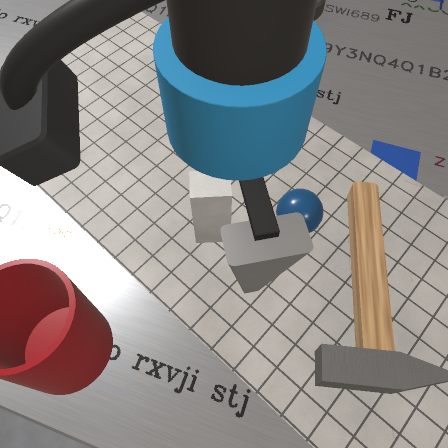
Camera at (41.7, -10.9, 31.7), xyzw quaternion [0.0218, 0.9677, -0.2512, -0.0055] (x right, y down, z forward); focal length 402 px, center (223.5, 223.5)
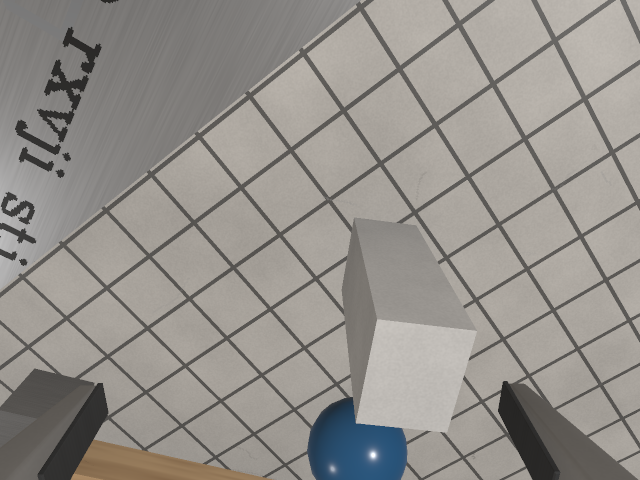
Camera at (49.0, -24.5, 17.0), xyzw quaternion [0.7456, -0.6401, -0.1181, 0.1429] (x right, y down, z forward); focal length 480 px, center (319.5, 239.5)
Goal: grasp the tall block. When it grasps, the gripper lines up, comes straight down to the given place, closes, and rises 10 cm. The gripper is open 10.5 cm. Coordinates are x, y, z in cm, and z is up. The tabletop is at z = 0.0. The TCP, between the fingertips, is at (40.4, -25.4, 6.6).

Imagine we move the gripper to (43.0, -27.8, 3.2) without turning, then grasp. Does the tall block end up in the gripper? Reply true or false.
true

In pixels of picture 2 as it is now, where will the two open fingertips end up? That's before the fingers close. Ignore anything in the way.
(226, 269) and (559, 268)
